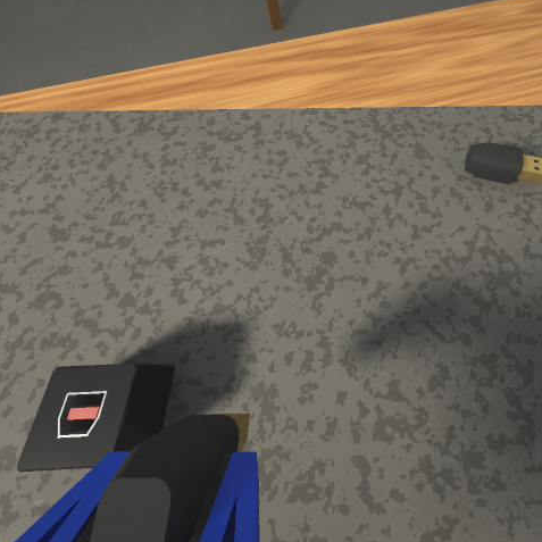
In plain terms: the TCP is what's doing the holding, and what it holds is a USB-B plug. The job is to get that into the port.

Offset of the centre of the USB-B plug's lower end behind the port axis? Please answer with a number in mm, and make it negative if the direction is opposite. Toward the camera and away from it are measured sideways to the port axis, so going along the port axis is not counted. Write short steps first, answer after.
Leading end at (229, 433), port at (80, 413)
Gap along the axis ≈ 6.7 mm
Pushed straight in, it lands at (238, 428)
Its miss has a component of 168.0 px toward the viewer
Scale that way ≈ 4.76 px/mm
Offset = 168.0 / 4.76 = 35.3 mm
Answer: -35.3
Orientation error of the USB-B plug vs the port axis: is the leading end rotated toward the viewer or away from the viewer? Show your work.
Leading end at (229, 433)
30 mm back along its center line: (132, 525)
If it were straight, that would be at (147, 477)
The difference has a component of 13.4 px away from the viewer
At about 9.22 px/mm, that's 13.4 / 9.22 = 1.5 mm
Its tail end leans asin(1.5 / 30) = 3° that way, so its leading end points toward the viewer
Answer: Toward
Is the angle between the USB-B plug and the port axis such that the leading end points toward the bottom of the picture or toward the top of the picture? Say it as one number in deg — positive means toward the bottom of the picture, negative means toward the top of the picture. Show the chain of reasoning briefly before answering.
Leading end at (229, 433)
30 mm back along its center line: (132, 525)
If it were straight, that would be at (147, 477)
The difference has a component of 45.1 px toward the bottom of the picture
At about 11.06 px/mm, that's 45.1 / 11.06 = 4.1 mm
Its tail end leans asin(4.1 / 30) = 8° that way, so its leading end points toward the top of the picture
Answer: -8
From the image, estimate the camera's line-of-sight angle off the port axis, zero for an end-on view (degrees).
35 degrees
